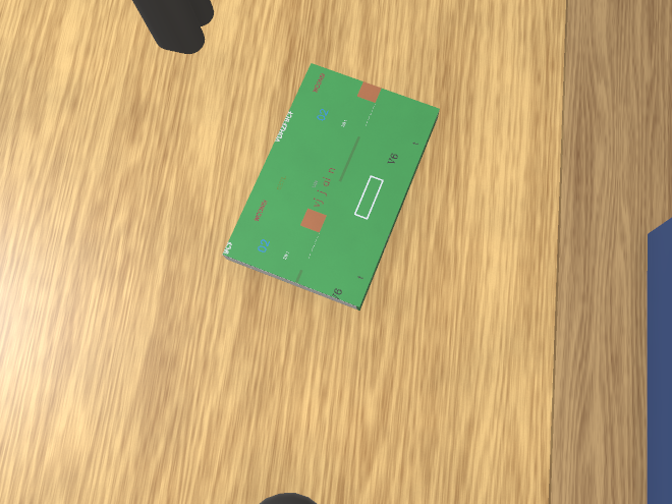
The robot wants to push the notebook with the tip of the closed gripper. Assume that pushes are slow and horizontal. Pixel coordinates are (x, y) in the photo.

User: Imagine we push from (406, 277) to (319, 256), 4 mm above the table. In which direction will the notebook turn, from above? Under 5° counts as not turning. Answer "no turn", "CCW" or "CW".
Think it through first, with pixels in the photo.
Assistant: In the photo, it goes mostly left.
The center of mass is at (334, 183).
The push's line passes below the center of mass.
Pushing left, below the center of mass, turns it clockwise.
Answer: CW
